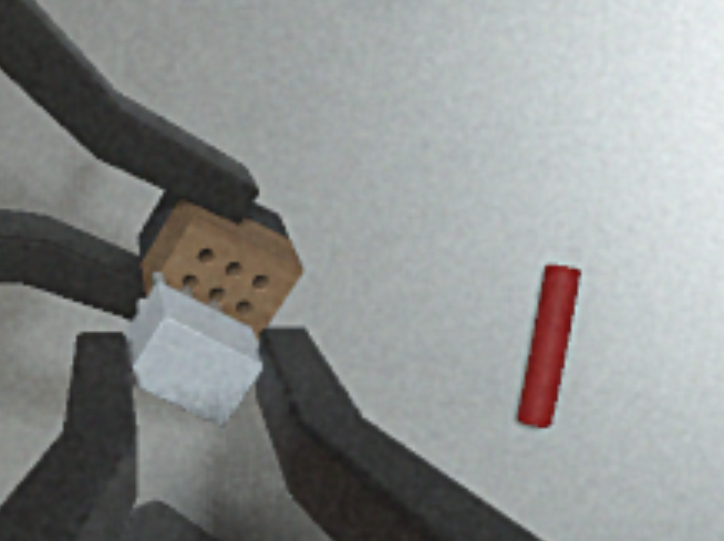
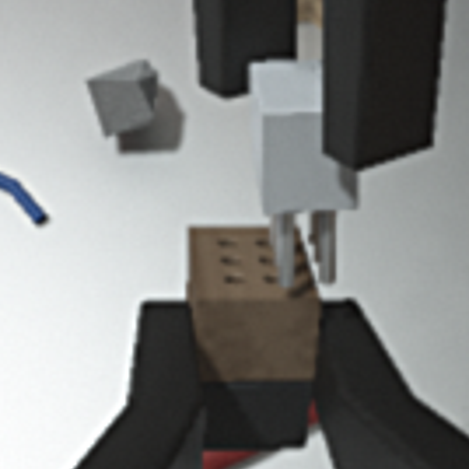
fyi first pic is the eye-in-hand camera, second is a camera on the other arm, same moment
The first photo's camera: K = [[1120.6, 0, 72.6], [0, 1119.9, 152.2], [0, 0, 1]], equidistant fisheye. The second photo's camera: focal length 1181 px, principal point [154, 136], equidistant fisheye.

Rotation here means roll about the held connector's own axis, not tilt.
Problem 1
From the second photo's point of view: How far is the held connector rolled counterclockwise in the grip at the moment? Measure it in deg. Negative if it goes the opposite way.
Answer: -30
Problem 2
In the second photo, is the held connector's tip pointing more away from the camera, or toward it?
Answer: Away
